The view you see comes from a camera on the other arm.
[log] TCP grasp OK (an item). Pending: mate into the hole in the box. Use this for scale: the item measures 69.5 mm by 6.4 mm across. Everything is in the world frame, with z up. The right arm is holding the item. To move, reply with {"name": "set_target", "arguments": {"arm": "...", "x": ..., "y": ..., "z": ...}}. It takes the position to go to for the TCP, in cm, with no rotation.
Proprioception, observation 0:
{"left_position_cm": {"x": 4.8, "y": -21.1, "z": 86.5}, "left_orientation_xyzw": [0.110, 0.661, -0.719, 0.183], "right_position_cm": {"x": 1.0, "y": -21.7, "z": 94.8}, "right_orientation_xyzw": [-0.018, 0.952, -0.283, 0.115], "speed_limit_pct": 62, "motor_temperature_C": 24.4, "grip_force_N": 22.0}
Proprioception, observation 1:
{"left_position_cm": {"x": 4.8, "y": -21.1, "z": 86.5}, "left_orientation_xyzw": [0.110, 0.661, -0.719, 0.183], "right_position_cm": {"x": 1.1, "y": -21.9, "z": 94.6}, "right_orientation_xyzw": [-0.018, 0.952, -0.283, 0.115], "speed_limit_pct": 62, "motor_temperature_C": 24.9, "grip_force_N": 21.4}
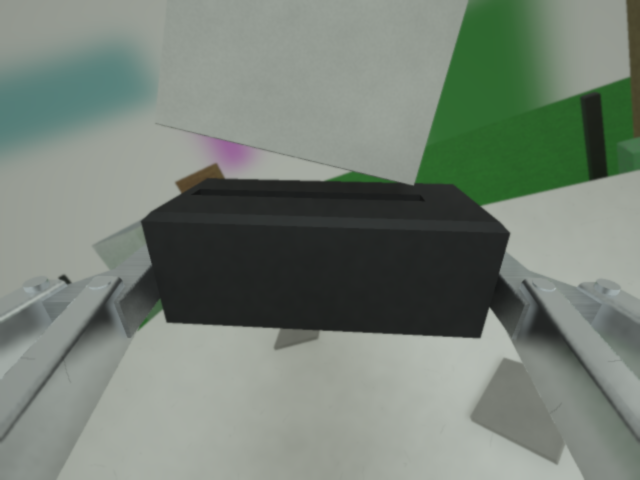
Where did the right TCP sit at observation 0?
{"x": 1.0, "y": -21.7, "z": 94.8}

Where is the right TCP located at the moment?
{"x": 1.1, "y": -21.9, "z": 94.6}

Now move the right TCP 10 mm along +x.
{"name": "set_target", "arguments": {"arm": "right", "x": 2.1, "y": -21.9, "z": 94.6}}
